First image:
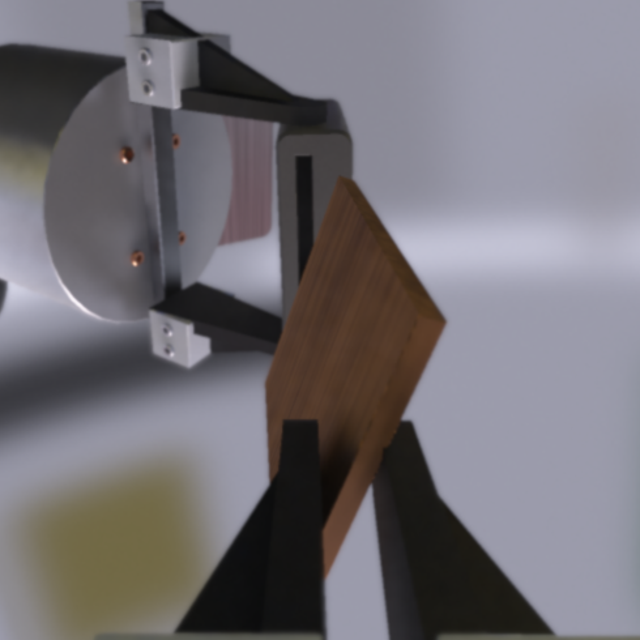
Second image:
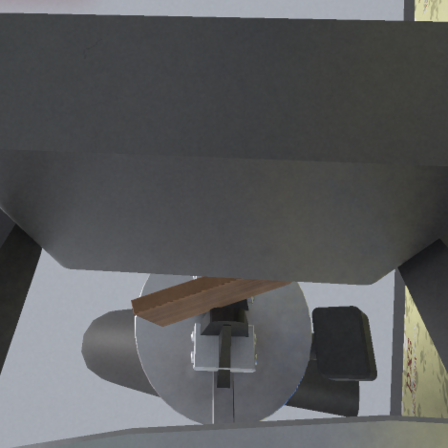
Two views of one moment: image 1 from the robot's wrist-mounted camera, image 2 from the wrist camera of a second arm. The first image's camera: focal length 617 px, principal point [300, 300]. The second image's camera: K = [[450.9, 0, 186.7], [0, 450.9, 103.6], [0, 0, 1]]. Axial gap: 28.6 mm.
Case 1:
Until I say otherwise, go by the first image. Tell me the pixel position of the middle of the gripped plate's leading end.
[306, 288]
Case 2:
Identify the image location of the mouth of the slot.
[305, 254]
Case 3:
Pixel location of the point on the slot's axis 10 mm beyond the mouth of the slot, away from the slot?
[305, 268]
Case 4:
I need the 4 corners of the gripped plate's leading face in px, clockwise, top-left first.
[338, 175], [354, 180], [278, 385], [264, 382]
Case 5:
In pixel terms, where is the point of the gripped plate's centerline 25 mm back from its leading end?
[318, 341]
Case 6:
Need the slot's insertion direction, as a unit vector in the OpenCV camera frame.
[0.01, -0.44, 0.90]
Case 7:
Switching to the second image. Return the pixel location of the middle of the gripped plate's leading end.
[228, 275]
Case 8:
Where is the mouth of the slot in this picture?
[218, 243]
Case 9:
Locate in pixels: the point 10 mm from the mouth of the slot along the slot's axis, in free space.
[217, 256]
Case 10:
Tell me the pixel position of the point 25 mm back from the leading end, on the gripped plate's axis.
[227, 287]
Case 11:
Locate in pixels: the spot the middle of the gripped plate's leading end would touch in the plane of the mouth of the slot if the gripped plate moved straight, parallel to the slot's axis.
[234, 242]
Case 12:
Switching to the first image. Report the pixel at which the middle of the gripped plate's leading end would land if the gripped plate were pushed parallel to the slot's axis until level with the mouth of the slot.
[306, 242]
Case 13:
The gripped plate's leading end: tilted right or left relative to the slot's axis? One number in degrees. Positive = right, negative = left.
-5
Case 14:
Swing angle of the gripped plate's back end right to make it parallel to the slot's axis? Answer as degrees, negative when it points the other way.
-5
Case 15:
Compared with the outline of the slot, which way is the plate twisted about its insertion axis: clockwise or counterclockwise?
It's twisted clockwise.
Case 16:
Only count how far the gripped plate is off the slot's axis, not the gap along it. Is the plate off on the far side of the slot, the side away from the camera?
No
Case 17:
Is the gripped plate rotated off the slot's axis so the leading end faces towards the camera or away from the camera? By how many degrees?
2° away
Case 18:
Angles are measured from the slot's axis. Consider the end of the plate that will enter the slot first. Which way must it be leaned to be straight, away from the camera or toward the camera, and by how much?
Toward the camera, 2°
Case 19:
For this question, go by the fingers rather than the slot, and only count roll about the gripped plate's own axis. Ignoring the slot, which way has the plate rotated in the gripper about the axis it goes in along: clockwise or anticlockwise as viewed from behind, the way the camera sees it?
clockwise
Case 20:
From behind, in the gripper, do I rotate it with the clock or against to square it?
against
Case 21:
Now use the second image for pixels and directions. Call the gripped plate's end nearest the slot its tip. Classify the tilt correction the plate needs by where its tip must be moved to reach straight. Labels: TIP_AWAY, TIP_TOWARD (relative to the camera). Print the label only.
TIP_AWAY
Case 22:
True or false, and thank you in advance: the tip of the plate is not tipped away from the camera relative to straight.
True
